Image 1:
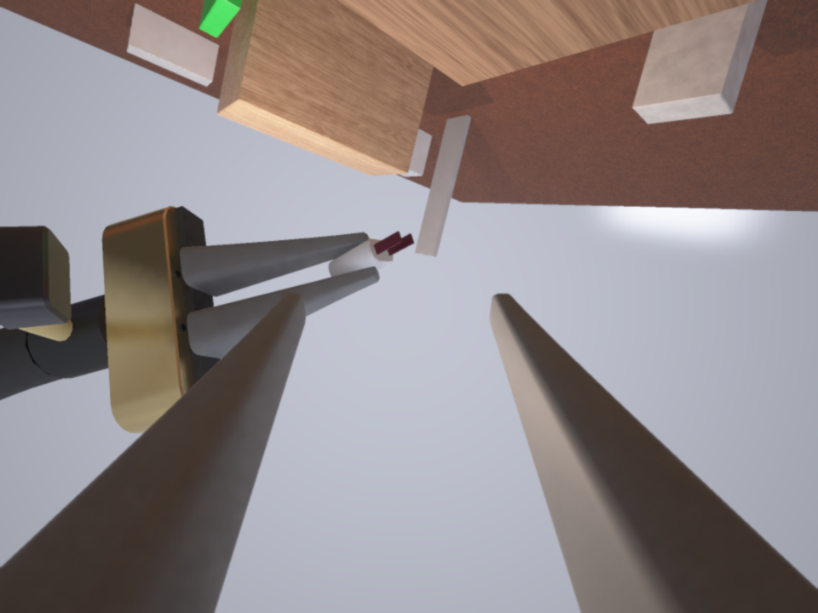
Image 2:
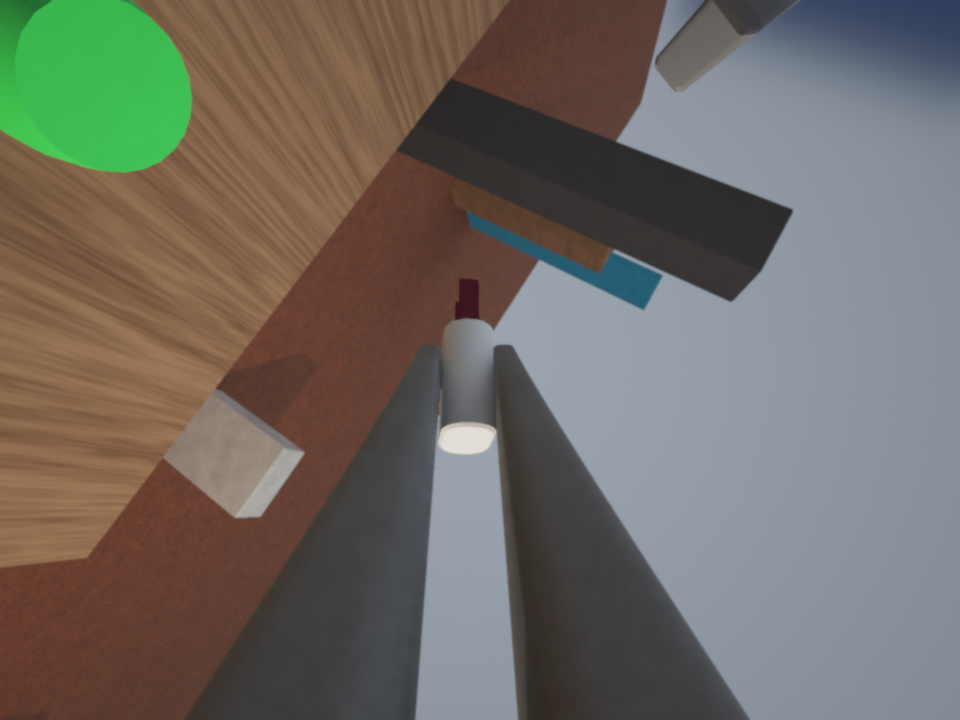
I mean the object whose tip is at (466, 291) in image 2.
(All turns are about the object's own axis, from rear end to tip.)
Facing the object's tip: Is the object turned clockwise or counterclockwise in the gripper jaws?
Counterclockwise
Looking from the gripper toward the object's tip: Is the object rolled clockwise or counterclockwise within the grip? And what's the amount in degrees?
Clockwise, 7 degrees
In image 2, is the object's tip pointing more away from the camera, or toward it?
Away
